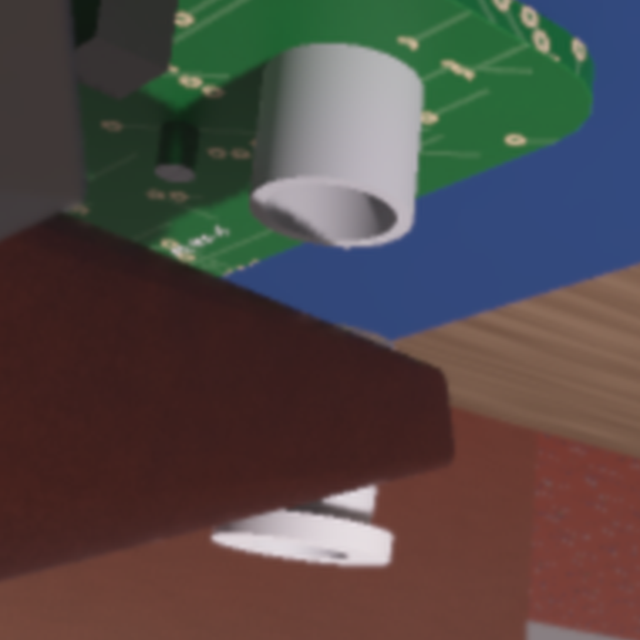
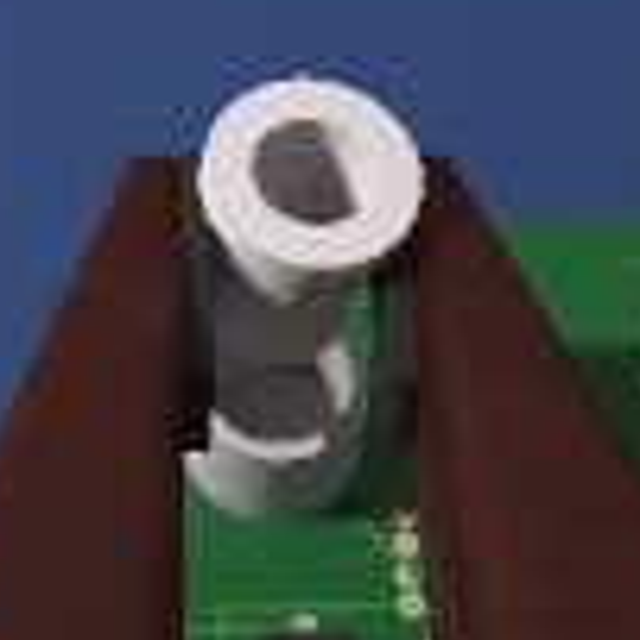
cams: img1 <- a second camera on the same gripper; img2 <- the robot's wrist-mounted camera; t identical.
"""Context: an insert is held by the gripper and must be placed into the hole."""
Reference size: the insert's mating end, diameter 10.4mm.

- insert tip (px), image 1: [331, 339]
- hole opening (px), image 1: [330, 213]
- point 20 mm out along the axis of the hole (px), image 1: [308, 444]
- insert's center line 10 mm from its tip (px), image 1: [313, 459]
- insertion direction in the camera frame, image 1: [0.06, -0.96, 0.29]
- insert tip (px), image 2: [272, 298]
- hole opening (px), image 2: [277, 374]
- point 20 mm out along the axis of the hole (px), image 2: [289, 247]
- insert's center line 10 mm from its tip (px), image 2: [295, 227]
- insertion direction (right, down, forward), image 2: [0.00, 0.53, 0.85]
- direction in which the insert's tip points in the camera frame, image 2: [-0.11, 0.54, 0.83]
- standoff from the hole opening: 11 mm
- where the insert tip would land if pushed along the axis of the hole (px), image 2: [267, 365]
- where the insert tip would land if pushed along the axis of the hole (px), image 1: [343, 214]
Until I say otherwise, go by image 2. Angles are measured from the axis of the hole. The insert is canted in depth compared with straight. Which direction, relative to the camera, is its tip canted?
Toward the camera
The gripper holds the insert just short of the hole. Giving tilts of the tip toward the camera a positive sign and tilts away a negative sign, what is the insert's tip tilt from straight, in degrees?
+2.2°
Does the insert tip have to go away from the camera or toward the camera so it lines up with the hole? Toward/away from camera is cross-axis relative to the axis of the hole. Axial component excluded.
toward
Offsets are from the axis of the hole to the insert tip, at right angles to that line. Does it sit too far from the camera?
Yes.
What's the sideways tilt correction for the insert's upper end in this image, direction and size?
Left, 6.2°
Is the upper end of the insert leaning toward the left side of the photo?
No
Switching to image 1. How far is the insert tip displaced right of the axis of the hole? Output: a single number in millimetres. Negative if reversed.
+1
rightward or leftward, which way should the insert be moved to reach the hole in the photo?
leftward
